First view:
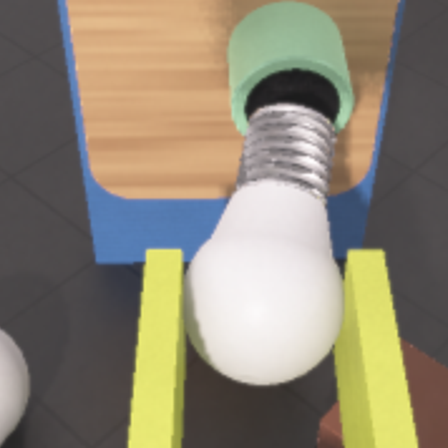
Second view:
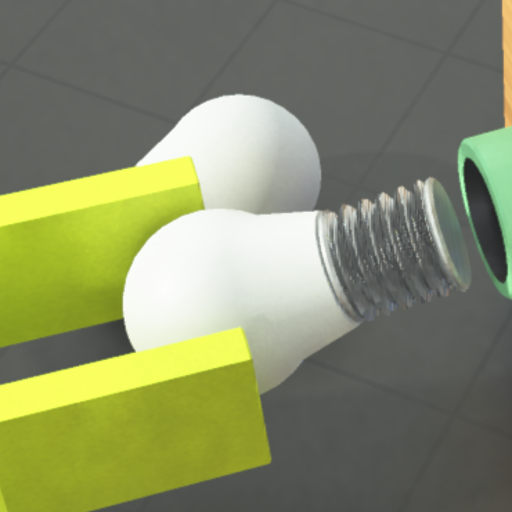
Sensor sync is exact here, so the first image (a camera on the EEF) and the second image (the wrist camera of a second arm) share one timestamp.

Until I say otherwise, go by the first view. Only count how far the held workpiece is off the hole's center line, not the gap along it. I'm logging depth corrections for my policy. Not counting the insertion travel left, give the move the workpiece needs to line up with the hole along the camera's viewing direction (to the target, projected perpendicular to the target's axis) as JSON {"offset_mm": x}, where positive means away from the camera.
{"offset_mm": -0.8}

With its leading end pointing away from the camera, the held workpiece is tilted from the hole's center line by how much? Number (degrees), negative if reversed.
-15

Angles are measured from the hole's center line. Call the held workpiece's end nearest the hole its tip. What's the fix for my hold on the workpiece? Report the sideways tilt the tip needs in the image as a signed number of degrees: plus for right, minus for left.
-14°

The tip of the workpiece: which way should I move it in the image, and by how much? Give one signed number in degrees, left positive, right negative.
14°
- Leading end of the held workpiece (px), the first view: (291, 128)
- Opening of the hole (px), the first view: (292, 107)
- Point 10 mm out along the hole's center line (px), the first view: (298, 150)
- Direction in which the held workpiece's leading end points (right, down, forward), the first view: [0.16, -0.88, 0.46]
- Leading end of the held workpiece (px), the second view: (452, 232)
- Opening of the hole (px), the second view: (484, 220)
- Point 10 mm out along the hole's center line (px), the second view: (402, 244)
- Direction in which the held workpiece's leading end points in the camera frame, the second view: [0.95, -0.29, -0.13]
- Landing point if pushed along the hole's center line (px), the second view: (484, 223)
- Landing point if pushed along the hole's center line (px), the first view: (289, 112)

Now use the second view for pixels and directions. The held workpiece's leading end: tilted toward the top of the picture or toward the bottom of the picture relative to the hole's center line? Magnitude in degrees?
1° up

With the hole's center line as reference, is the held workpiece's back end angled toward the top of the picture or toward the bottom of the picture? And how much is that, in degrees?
1° down
